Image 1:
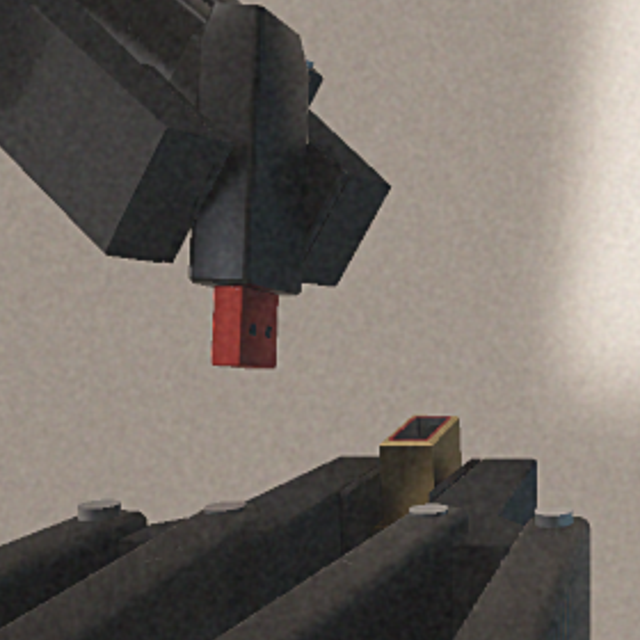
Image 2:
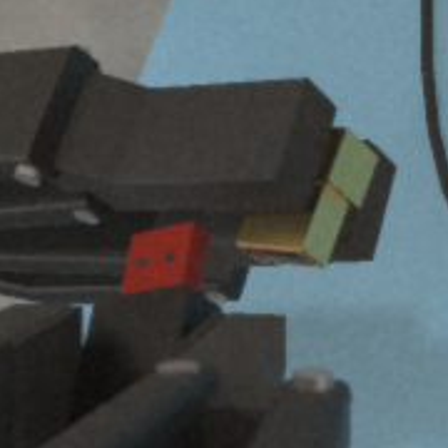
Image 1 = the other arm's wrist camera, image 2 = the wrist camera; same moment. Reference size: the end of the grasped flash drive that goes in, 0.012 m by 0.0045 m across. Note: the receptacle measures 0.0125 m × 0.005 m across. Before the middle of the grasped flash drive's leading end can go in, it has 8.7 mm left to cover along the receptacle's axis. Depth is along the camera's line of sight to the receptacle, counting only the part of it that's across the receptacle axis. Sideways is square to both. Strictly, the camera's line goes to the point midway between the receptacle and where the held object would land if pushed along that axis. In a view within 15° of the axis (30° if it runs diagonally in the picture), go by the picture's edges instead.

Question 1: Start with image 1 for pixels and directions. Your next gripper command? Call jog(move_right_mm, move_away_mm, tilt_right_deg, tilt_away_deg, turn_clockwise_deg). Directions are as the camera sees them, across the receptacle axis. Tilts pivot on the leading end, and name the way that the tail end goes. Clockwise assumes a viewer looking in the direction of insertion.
jog(24.4, -11.6, -6, -14, -1)
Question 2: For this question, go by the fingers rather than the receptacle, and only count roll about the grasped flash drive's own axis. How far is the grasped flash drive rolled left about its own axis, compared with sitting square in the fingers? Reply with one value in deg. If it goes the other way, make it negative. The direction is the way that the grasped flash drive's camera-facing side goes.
-26
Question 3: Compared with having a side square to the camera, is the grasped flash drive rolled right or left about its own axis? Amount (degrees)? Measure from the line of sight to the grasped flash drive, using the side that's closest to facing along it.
left, 25°
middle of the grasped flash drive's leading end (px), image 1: [244, 367]
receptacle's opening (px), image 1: [420, 428]
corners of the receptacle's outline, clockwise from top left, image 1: [391, 439], [416, 416], [448, 417], [425, 440]
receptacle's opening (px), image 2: [279, 256]
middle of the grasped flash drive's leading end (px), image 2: [171, 233]
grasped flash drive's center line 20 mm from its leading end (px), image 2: [148, 351]
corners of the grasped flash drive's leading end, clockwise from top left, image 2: [132, 233], [193, 220], [211, 233], [150, 246]
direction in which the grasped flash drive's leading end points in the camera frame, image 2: [0.04, -0.87, 0.49]
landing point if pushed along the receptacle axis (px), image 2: [192, 185]
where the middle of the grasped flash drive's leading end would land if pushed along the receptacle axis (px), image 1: [249, 422]
